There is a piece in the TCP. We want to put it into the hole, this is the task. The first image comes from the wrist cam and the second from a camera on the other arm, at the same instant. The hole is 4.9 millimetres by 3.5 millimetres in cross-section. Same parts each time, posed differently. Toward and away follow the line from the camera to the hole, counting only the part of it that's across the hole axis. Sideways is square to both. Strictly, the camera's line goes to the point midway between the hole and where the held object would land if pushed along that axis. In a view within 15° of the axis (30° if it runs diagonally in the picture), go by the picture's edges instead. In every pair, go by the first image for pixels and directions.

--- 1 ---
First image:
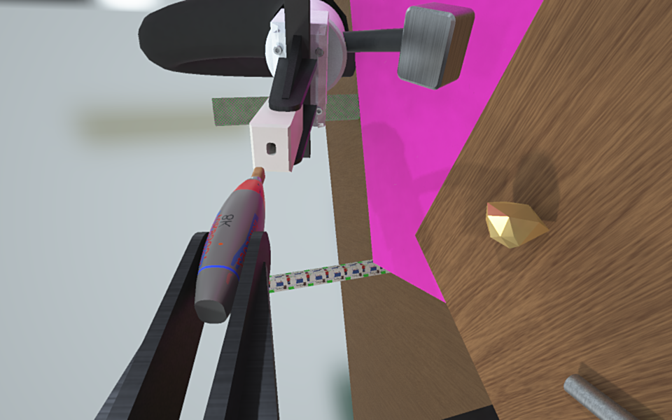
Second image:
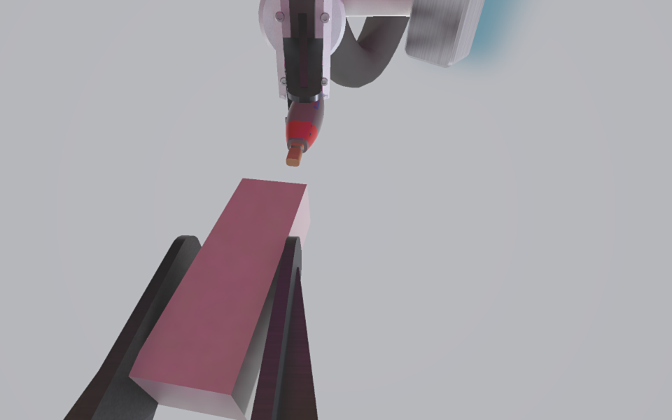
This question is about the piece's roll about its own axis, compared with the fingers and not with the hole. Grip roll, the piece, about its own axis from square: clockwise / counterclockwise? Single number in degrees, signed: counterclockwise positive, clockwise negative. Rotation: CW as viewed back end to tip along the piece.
0
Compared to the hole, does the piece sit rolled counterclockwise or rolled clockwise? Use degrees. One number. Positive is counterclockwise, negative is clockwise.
3
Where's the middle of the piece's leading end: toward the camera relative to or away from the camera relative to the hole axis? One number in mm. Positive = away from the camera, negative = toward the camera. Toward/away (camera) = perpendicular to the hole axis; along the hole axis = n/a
1.3
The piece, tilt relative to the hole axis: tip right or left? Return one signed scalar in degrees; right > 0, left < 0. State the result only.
-3
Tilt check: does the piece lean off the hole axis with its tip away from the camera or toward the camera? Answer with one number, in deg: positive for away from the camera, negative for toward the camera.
-4
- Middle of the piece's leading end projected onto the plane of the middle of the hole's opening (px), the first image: (269, 151)
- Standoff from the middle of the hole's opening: 18.9 mm

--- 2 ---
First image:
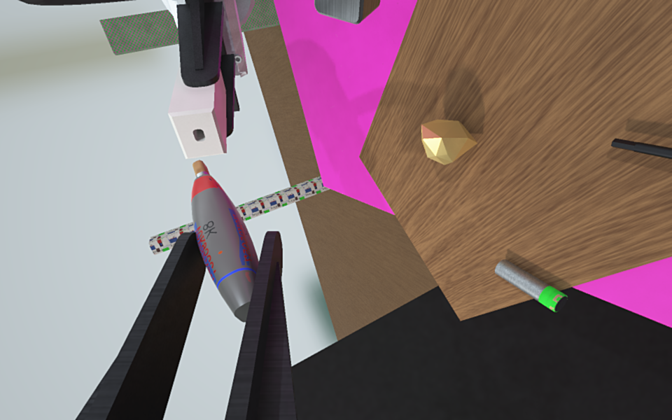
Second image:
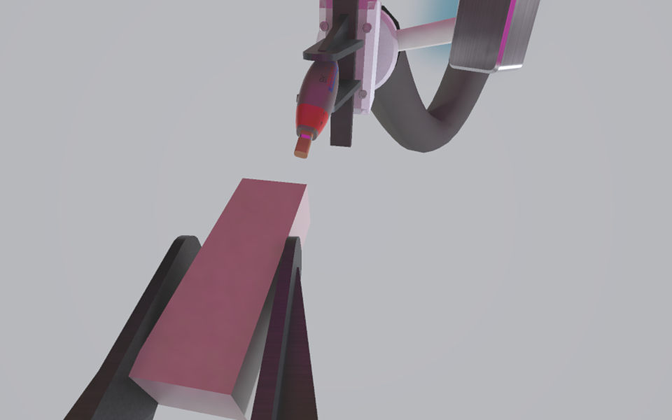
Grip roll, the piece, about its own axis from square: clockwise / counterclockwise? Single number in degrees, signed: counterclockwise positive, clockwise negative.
14
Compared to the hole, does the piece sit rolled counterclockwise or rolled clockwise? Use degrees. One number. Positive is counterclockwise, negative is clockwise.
15
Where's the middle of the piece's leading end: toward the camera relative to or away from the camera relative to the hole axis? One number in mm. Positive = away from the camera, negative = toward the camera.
-1.8
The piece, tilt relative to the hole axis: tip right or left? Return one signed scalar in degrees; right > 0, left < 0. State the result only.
-12
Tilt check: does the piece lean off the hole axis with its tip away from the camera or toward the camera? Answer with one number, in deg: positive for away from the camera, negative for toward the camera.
4
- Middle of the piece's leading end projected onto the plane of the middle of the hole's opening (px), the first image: (202, 131)
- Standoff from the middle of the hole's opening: 20.6 mm

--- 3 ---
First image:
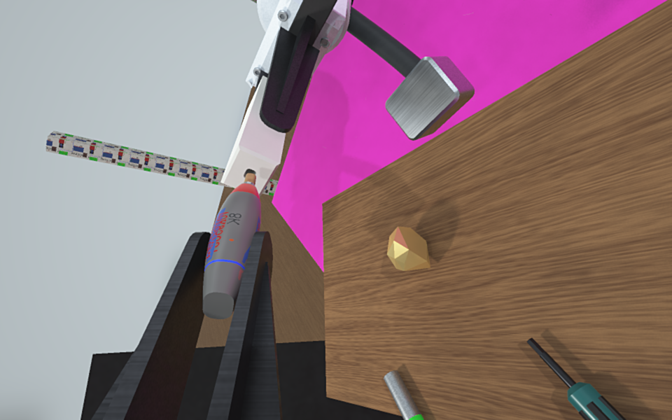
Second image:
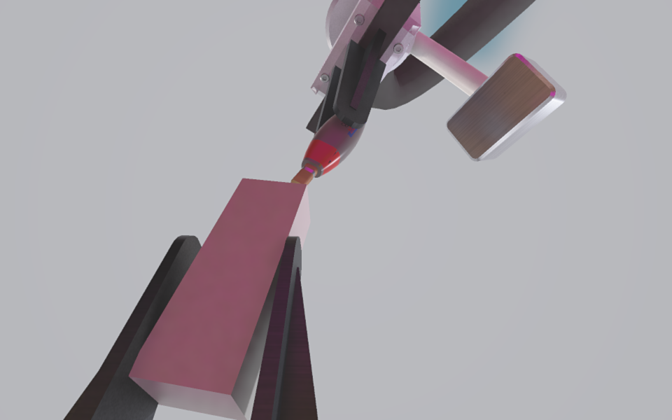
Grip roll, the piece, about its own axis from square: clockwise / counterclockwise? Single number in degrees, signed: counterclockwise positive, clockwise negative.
-15
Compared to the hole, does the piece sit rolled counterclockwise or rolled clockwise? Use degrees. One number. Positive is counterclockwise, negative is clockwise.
16
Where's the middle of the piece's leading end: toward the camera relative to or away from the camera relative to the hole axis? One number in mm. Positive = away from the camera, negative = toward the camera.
-3.6
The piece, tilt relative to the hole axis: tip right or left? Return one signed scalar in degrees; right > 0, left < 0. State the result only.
0
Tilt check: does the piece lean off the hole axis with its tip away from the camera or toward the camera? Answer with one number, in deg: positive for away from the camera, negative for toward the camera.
14
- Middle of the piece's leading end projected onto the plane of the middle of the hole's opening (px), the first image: (254, 167)
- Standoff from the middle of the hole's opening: 6.4 mm

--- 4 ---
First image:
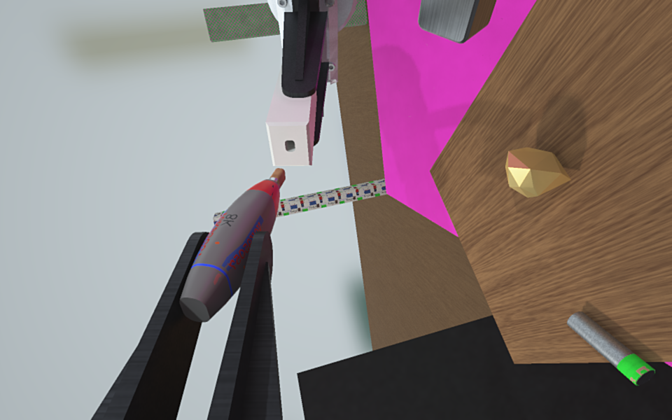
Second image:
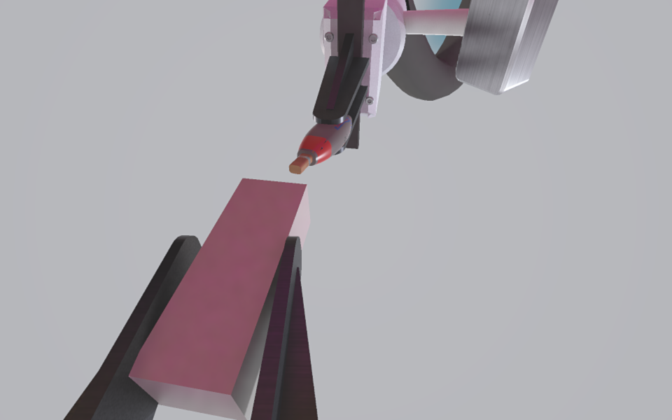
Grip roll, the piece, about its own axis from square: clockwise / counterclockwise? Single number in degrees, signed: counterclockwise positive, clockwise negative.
-1
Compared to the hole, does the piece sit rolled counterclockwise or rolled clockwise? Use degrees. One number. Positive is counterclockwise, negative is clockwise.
0
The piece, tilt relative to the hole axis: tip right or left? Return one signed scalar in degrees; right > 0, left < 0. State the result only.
12
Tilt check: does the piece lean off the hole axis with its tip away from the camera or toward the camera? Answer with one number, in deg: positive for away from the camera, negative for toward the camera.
7
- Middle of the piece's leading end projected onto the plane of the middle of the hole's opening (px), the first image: (285, 145)
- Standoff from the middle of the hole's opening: 16.4 mm

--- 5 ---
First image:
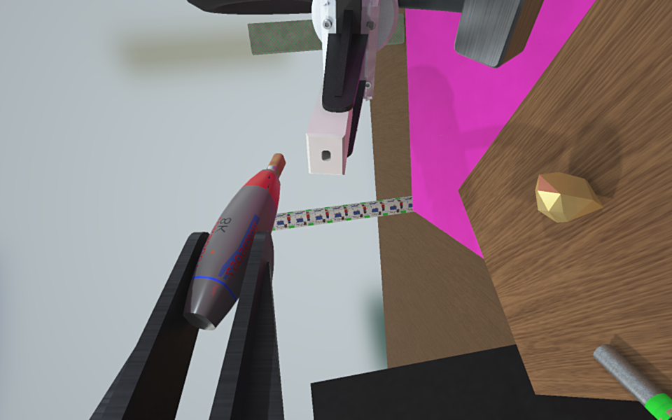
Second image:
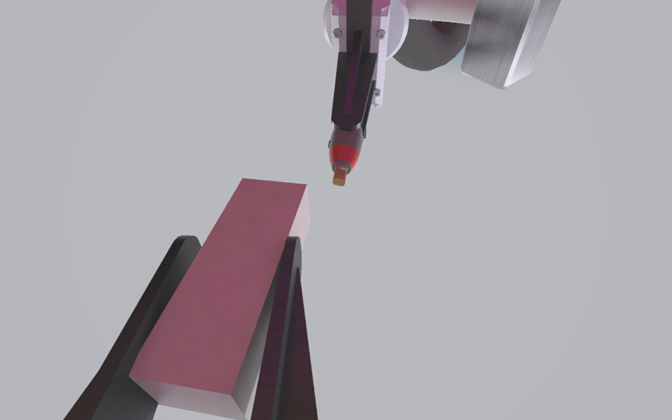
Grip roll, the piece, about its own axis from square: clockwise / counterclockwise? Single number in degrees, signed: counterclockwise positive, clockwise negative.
10
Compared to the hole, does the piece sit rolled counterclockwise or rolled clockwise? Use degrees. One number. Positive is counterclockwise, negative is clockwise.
10
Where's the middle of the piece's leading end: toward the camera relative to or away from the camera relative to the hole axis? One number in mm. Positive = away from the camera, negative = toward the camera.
-9.7
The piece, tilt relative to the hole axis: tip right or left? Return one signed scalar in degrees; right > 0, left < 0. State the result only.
4
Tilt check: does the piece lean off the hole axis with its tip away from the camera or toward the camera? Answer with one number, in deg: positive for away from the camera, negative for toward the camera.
-5
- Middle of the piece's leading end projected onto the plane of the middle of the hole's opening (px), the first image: (294, 122)
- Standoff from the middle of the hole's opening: 23.8 mm
